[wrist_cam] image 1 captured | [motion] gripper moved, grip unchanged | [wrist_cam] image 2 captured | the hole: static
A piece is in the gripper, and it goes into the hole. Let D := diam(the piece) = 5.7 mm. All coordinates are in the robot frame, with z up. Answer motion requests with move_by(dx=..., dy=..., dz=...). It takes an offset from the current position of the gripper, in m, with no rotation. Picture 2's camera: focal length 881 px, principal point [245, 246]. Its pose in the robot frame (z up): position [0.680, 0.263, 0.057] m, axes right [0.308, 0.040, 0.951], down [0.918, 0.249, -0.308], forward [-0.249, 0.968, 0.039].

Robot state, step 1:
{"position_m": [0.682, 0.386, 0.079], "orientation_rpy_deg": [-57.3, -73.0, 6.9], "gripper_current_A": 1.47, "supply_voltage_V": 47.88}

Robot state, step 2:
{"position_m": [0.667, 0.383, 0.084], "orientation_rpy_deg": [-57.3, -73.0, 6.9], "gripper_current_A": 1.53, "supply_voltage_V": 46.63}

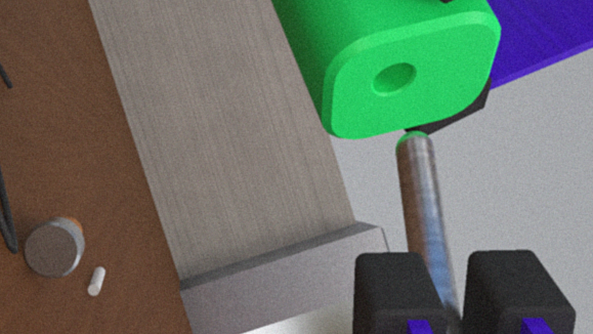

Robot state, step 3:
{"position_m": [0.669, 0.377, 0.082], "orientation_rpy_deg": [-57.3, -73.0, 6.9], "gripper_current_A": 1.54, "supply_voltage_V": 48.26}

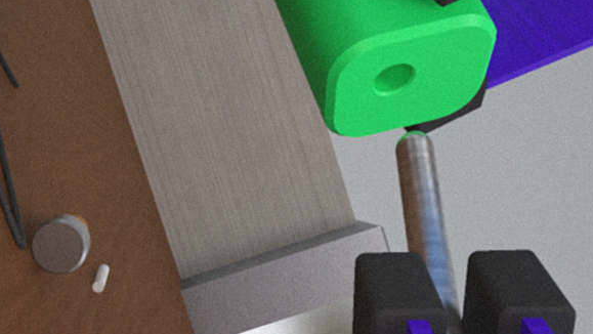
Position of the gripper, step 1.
[0.682, 0.386, 0.079]
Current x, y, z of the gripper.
[0.669, 0.377, 0.082]
